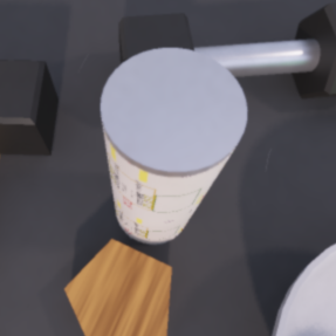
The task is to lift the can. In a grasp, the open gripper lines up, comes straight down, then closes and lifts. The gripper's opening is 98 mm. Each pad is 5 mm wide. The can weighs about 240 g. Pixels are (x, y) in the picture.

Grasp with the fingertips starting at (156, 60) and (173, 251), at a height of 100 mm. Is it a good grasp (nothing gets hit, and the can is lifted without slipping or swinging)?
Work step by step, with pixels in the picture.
Way in: clear.
The fingers overlap it by 34 mm from their tips.
Width at the pads: 52 mm
Once gripped, the pads press on it head-on.
Weight: about 240 g
Center of mass: (159, 174), 1 mm horizontally from the middle of where it's gripped
The pads can hold that.
Answer: Yes
